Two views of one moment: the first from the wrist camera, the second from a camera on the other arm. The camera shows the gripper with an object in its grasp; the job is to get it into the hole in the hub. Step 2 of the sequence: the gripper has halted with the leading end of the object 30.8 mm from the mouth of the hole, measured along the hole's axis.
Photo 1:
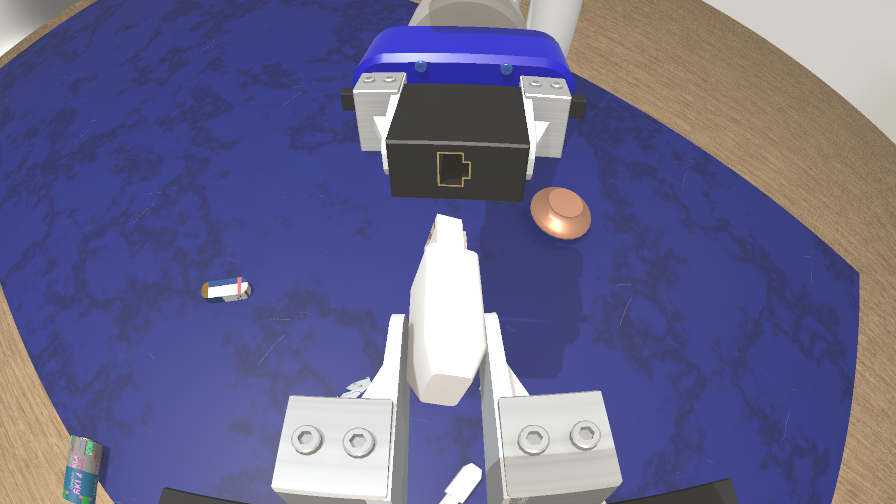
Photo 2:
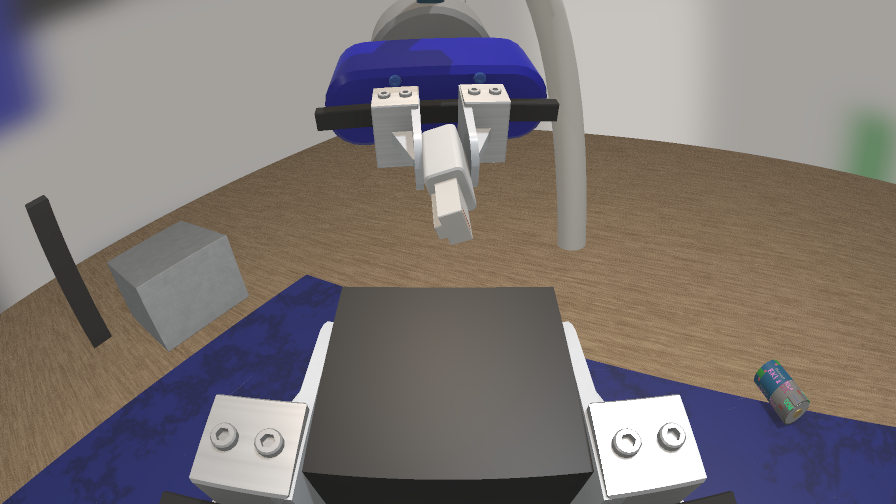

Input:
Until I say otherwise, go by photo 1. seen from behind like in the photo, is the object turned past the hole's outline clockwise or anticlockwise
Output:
clockwise
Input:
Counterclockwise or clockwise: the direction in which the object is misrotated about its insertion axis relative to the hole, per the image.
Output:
clockwise
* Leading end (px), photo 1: (442, 233)
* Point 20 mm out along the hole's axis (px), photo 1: (446, 211)
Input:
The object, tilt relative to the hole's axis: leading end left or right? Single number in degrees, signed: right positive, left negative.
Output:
-4
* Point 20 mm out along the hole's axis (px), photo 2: (455, 260)
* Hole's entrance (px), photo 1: (450, 169)
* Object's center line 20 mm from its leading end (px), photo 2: (449, 184)
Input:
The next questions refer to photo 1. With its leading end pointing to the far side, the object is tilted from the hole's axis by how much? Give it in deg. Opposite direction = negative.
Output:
7
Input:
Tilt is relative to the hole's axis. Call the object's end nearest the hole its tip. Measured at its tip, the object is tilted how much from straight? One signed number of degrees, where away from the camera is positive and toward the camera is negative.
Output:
+7°
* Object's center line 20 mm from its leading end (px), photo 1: (443, 287)
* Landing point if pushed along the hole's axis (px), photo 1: (450, 164)
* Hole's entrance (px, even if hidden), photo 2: (457, 318)
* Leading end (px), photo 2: (456, 228)
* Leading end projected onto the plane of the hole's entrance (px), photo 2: (458, 311)
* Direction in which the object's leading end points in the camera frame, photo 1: [-0.02, -0.65, 0.76]
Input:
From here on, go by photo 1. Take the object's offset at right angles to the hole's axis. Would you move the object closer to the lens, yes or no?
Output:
No
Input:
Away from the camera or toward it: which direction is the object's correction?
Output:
Away from the camera.
